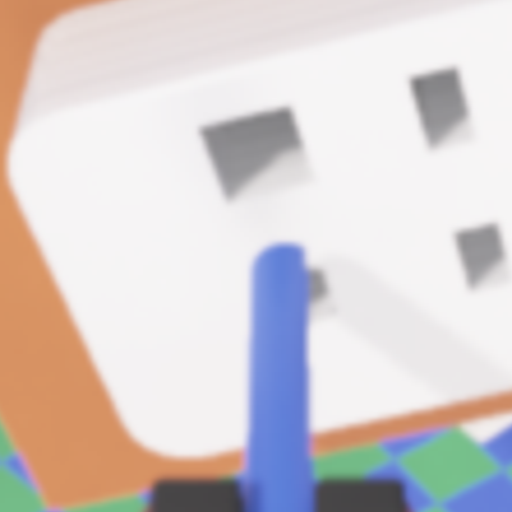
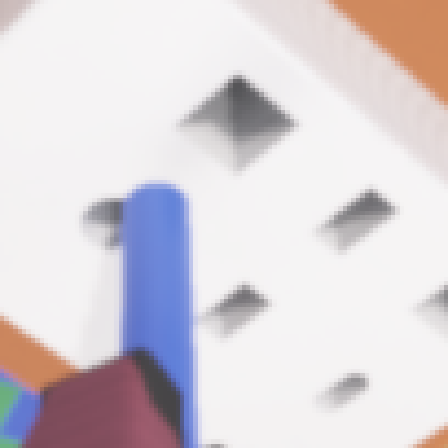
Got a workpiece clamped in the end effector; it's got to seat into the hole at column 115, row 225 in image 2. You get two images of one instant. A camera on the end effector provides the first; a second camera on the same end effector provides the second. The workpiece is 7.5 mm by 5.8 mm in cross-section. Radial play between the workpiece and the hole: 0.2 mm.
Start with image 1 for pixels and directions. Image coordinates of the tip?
(286,270)

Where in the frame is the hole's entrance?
(309,297)

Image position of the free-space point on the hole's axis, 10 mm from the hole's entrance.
(310,361)

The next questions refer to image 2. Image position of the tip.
(156,209)

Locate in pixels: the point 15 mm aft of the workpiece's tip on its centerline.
(157,303)

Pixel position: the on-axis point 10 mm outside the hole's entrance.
(113,285)

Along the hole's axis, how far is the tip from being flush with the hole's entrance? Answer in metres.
0.0040 m

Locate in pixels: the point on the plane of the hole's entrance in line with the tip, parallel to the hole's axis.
(156,186)

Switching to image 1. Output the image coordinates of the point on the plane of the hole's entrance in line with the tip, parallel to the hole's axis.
(285,246)

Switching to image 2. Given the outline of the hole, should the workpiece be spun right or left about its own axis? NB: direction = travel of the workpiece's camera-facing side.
left

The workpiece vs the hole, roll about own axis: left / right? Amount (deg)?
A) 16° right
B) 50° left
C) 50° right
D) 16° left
A

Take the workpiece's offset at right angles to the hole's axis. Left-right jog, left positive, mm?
4.6 mm

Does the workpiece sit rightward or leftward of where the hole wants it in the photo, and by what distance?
Rightward, 4.6 mm

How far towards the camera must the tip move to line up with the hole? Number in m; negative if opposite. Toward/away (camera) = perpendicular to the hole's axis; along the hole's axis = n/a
-0.0056

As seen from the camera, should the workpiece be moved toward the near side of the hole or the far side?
far
